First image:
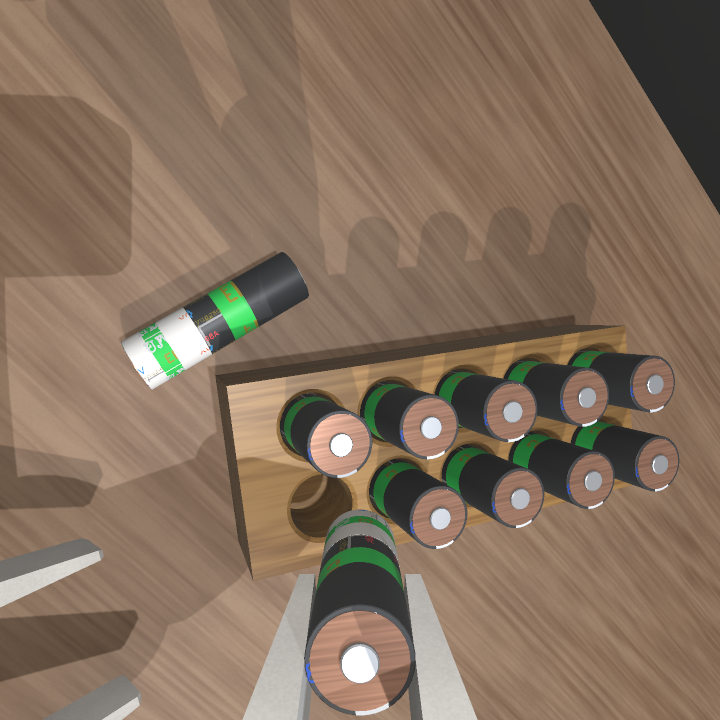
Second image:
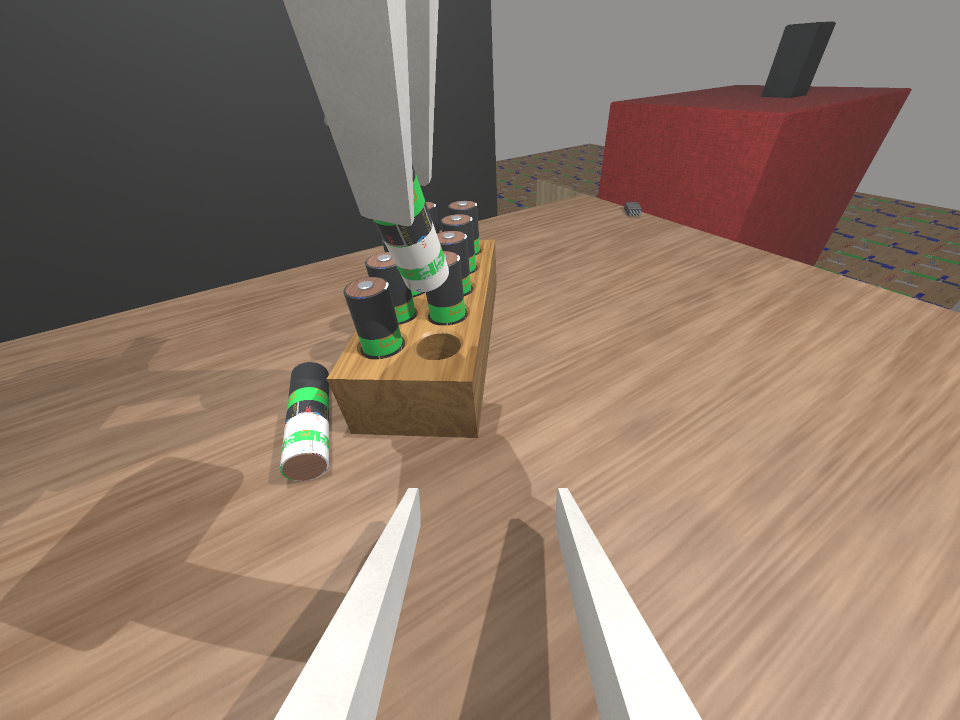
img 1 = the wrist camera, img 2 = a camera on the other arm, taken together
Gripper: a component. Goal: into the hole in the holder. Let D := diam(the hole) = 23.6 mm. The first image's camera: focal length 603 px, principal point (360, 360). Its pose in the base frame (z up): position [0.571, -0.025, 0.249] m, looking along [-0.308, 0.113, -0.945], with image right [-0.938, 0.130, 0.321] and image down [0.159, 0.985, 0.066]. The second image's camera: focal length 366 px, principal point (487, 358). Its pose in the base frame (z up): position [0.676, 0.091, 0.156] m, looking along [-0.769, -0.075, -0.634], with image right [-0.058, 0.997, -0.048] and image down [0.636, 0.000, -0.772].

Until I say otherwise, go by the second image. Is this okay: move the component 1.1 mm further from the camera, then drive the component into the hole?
Not yet. That move goes the wrong way. Swing the component's tail end 10.3 degrees to the right and 16.0 degrees further from the camera, pivoting on its leading end. Shift the component 1.1 mm nearer to the camera. Then push it straight in.
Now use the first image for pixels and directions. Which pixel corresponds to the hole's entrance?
(323, 507)
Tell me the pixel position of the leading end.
(359, 543)
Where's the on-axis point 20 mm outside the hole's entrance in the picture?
(338, 524)
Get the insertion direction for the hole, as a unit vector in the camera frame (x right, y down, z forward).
[-0.32, -0.07, 0.94]
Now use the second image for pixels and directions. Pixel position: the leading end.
(427, 275)
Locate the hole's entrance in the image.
(438, 344)
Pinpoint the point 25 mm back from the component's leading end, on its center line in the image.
(408, 231)
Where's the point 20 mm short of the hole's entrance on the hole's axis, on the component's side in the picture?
(432, 311)
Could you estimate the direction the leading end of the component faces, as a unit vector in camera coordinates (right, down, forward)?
[0.17, 0.53, 0.83]
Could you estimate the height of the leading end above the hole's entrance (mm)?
38.7 mm
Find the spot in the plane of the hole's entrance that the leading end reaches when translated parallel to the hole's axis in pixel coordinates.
(438, 342)
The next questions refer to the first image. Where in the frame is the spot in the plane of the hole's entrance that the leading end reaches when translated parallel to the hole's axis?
(325, 505)
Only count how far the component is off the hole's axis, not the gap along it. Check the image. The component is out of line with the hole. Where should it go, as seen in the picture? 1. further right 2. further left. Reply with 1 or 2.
2
